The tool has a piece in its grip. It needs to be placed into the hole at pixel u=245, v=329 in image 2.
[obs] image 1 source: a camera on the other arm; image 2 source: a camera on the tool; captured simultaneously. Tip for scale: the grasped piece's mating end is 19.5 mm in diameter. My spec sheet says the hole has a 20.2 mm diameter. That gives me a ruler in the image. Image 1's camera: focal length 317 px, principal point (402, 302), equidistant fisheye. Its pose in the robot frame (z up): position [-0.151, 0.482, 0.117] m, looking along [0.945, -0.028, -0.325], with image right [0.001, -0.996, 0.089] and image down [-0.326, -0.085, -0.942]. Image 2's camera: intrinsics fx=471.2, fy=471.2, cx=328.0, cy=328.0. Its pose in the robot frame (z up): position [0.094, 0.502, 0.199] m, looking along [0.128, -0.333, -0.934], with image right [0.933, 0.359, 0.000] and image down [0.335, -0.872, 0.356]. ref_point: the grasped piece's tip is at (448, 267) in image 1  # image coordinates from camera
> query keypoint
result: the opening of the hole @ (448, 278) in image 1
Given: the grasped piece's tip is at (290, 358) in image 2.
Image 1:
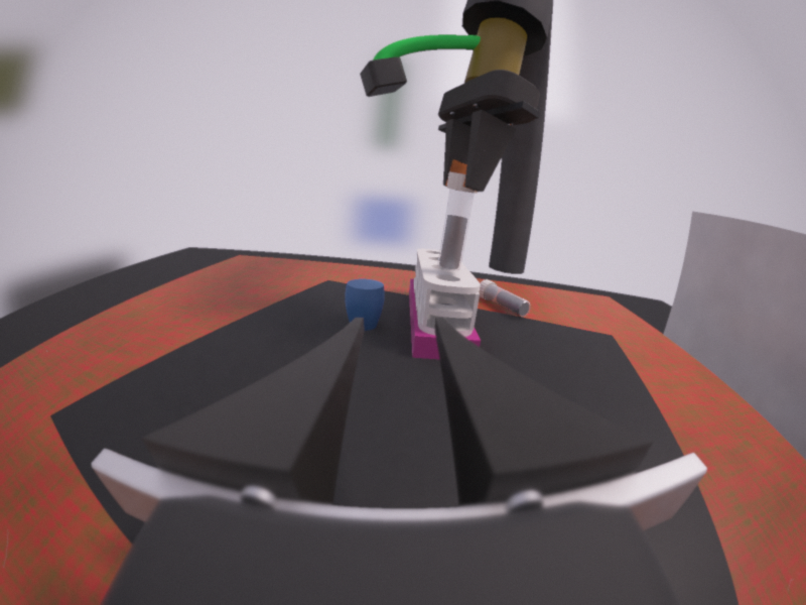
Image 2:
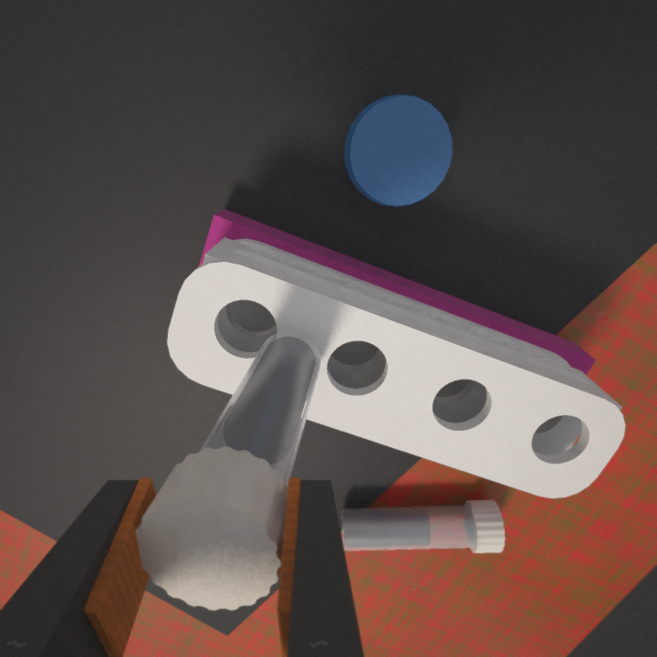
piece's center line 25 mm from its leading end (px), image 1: (453, 238)
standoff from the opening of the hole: 0.005 m
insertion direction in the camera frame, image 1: [-0.09, 0.94, 0.32]
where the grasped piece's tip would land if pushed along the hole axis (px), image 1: (447, 273)
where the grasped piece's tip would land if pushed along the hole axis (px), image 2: (291, 352)
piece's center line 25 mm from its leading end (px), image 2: (274, 397)
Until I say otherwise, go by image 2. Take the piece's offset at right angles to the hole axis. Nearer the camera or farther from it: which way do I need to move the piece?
Nearer the camera.
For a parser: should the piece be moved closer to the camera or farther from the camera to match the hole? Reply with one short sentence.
It should be moved closer to the camera.
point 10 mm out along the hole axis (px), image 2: (240, 341)
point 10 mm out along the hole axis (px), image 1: (449, 265)
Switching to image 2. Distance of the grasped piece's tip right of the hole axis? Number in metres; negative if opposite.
0.016
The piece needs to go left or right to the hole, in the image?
Left
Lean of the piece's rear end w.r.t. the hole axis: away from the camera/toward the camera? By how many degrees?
2 deg away
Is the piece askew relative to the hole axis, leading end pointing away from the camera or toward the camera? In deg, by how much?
2 deg toward
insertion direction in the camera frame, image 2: [0.00, -0.36, 0.93]
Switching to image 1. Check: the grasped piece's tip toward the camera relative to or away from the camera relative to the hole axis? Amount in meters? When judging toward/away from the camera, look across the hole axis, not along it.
0.017 m away
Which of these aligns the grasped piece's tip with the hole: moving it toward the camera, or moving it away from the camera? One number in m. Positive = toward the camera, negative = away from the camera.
0.017
